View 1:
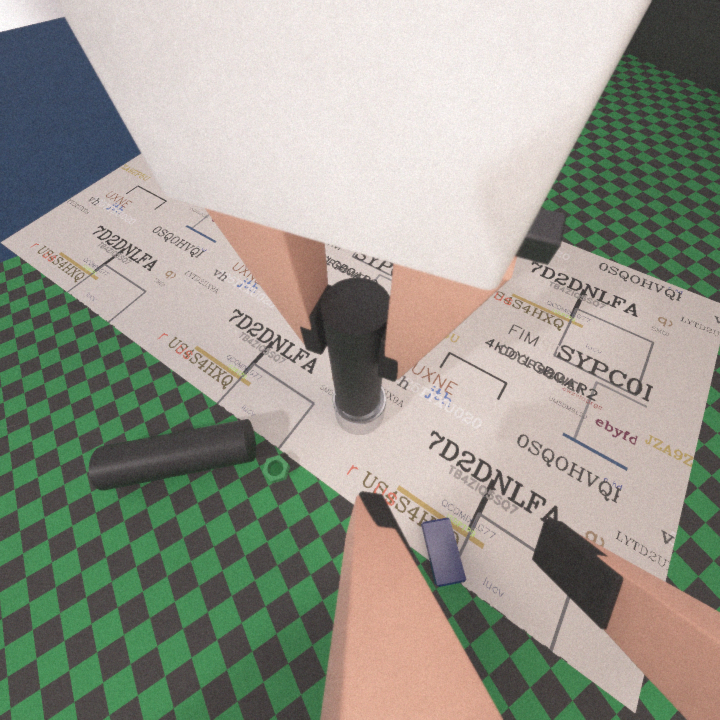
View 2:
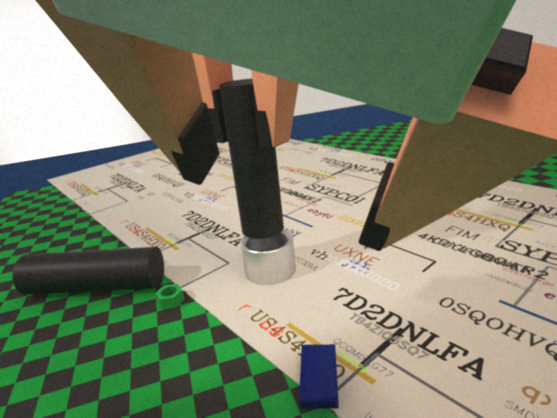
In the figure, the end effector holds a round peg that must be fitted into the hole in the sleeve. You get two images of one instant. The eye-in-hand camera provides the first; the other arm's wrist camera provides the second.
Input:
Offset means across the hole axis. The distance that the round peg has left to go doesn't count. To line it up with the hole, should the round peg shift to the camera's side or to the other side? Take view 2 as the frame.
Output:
the other side

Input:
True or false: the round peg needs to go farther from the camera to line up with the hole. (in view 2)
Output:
True

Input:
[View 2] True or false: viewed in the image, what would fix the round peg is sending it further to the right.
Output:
True

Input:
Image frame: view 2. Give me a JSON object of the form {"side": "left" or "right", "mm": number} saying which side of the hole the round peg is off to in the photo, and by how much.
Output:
{"side": "left", "mm": 1.3}

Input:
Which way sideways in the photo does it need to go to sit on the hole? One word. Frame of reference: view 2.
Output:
right
